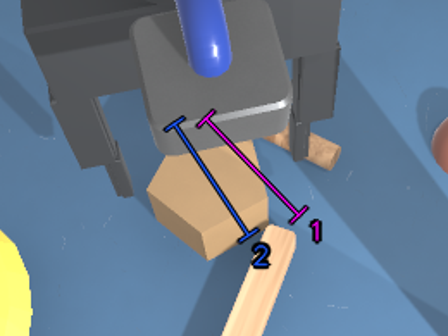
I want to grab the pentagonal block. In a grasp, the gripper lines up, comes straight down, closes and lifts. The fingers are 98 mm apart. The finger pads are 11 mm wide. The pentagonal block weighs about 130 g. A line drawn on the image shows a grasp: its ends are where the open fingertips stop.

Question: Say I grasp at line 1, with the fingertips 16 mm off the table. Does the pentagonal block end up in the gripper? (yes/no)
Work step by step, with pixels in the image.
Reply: Open fingertips: (205, 118) and (298, 215)
Way in: clear.
The fingers overlap it by 24 mm from their tips.
They meet a corner or a slope.
That's too steep for friction to hold.
Answer: no
